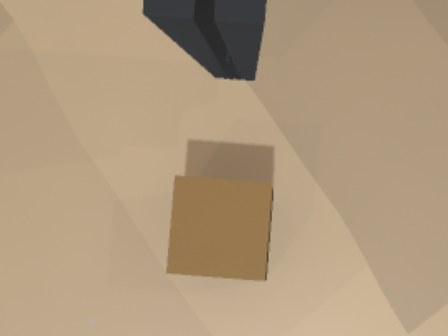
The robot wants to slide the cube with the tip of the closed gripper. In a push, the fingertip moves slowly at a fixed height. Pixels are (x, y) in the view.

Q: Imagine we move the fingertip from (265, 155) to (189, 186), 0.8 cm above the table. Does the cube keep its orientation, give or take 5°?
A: No
